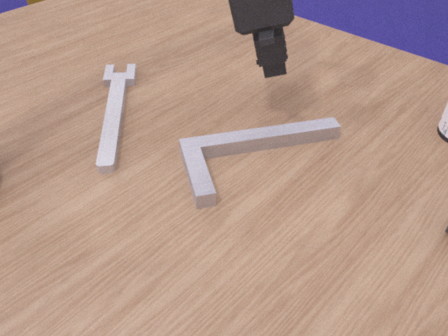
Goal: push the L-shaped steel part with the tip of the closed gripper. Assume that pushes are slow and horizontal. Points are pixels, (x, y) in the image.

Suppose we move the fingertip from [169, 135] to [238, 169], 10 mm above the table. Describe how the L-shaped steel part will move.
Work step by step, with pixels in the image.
In the image, it goes mostly right.
The center of mass is at [244, 148].
The push's line passes below the center of mass.
Pushing right, below the center of mass, turns it counterclockwise.
Answer: It slides, and turns counterclockwise by about 35° (seen from above).
